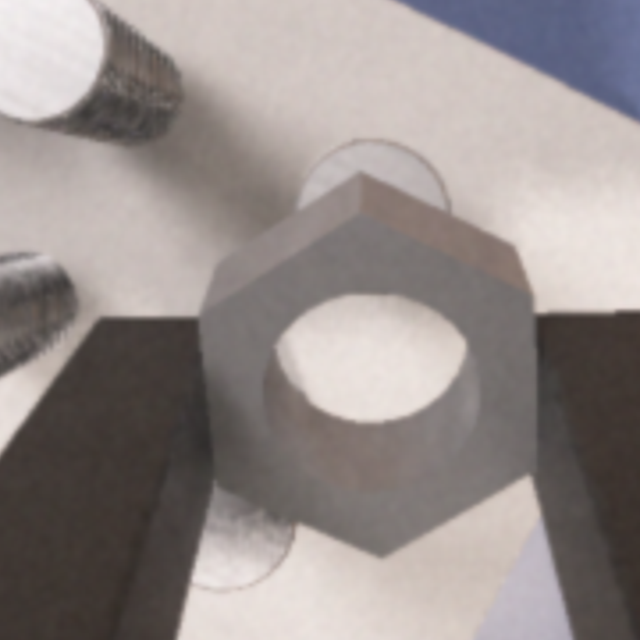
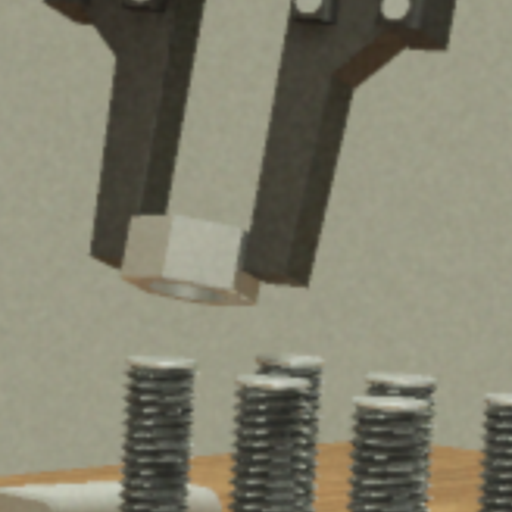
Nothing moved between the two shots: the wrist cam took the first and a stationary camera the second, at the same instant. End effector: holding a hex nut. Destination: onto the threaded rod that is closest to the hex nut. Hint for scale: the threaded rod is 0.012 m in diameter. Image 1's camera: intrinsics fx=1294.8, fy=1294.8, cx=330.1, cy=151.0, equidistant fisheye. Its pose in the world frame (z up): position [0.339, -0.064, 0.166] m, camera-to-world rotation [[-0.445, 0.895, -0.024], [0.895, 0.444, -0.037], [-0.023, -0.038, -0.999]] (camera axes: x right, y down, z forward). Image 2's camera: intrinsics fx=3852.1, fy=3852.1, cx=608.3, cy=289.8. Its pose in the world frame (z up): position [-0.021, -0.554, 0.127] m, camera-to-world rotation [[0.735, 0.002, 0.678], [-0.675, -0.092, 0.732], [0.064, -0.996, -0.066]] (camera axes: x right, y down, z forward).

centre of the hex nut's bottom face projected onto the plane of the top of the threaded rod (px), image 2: (184, 356)
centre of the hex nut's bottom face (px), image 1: (371, 333)
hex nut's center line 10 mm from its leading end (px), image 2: (199, 231)

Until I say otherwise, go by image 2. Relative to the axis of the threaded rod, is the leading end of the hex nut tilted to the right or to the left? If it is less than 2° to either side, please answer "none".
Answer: left
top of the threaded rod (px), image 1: (372, 217)
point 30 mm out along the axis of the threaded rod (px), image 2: (172, 169)
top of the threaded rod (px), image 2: (162, 359)

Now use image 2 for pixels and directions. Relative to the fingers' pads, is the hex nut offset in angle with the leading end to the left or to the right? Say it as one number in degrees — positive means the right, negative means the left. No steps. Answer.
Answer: 0.0
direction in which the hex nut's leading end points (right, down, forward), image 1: [0.03, -0.22, 0.98]

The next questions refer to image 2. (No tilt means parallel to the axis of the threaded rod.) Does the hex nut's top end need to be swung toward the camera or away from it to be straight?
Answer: The top end needs to be swung toward the camera.
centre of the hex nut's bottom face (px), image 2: (188, 292)
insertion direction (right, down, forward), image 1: [0.02, 0.04, 1.00]
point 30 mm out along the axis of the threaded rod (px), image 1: (377, 224)

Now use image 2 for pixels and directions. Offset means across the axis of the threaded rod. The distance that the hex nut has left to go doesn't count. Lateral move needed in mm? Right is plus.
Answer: -3.6 mm

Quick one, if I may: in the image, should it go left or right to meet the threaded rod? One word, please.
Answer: left

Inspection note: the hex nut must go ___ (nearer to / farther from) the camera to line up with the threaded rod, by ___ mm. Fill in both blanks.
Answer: Nearer to, 6.6 mm

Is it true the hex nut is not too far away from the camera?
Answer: No
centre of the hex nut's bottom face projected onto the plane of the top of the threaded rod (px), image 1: (369, 319)
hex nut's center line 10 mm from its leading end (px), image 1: (371, 394)

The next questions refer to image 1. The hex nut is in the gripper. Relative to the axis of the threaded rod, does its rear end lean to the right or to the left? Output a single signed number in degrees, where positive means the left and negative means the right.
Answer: +0.2
